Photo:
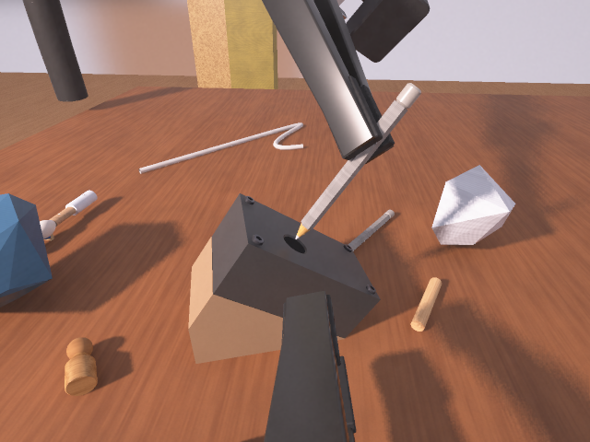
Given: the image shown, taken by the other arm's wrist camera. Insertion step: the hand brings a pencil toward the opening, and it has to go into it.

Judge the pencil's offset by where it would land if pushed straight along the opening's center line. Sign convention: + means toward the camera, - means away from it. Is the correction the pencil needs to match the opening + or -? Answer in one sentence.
The correction is -.
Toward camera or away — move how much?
3 mm away from the camera.
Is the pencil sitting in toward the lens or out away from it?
in
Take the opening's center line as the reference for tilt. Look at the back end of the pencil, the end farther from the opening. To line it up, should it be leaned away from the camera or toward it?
Away
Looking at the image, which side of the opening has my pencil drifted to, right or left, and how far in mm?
Left, 1 mm
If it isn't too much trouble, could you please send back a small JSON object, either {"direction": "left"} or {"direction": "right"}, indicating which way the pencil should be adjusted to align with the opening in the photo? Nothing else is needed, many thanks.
{"direction": "right"}
